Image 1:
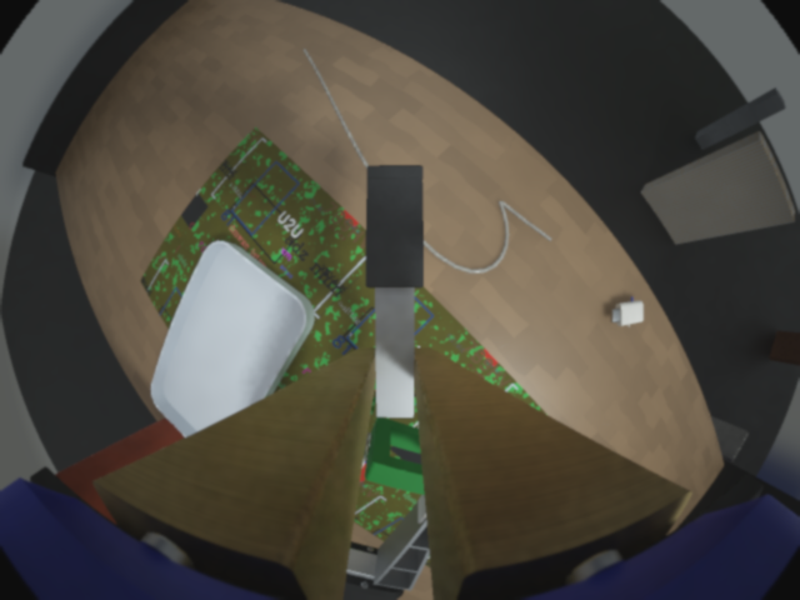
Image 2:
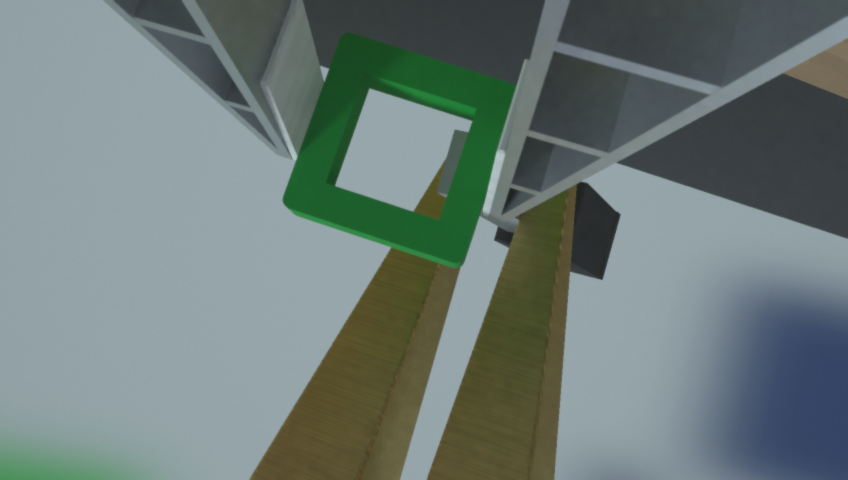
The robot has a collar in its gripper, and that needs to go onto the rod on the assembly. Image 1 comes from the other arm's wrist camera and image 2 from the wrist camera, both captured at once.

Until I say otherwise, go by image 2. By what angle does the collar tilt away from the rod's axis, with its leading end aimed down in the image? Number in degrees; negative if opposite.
-2
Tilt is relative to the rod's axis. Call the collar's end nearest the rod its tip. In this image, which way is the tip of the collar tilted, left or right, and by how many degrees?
Left, 21 degrees
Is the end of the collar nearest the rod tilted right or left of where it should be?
left
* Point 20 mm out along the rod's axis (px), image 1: (395, 447)
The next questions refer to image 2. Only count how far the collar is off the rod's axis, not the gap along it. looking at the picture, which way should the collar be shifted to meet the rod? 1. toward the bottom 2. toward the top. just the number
2
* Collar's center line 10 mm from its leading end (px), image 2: (401, 146)
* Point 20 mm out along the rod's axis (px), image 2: (443, 144)
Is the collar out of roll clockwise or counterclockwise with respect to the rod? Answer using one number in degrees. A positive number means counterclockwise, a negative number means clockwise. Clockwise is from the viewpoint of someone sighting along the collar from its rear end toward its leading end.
-2
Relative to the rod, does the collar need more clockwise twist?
No.
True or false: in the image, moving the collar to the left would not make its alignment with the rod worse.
False
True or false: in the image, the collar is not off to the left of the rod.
False
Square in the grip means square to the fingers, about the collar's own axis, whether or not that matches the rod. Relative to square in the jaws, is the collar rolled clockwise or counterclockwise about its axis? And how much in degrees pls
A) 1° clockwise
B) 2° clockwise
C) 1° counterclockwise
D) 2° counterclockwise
B
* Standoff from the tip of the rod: 0.0177 m
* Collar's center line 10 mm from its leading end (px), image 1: (407, 463)
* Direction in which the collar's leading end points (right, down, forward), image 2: [0.03, 0.13, 0.99]
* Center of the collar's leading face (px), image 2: (404, 157)
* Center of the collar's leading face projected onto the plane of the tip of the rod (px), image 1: (416, 413)
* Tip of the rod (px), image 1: (395, 410)
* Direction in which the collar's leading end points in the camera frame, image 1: [0.35, -0.93, -0.09]
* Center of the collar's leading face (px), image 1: (415, 447)
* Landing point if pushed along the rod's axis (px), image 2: (435, 175)
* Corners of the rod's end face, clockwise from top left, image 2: (454, 129), (515, 141), (496, 206), (436, 192)
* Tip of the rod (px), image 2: (475, 167)
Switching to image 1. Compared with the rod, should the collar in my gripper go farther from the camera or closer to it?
It should go farther from the camera.
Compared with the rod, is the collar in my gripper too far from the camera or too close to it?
It's too close to the camera.
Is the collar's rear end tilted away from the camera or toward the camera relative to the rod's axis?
Away
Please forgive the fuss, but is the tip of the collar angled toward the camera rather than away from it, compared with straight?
Yes
